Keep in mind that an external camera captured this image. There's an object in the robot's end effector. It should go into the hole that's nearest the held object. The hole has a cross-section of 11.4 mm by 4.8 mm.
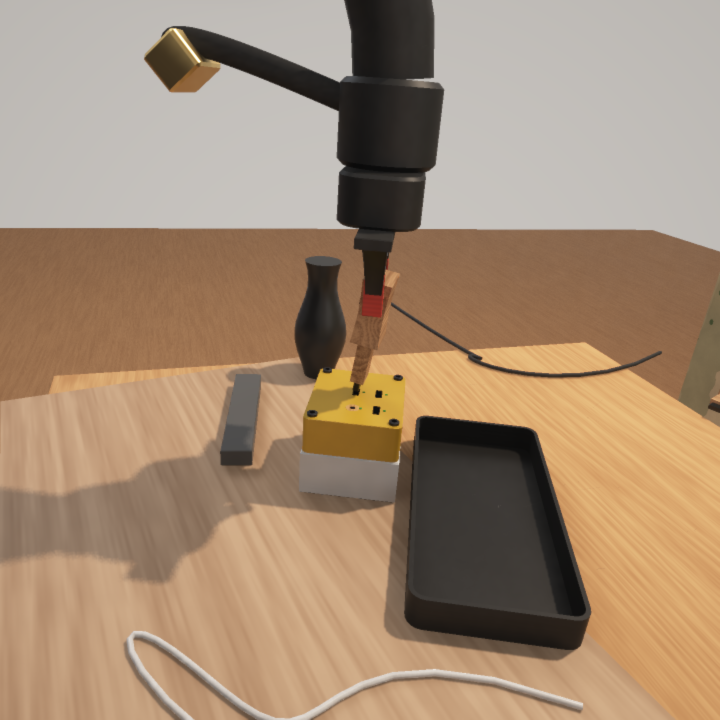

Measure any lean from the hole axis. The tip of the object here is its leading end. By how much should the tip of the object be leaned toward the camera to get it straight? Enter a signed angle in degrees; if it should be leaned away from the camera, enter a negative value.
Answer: 7.2°
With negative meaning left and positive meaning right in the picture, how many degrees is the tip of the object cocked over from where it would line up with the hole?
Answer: -7.0°
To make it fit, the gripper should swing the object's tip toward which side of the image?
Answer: Right
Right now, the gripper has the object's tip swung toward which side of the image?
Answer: Left
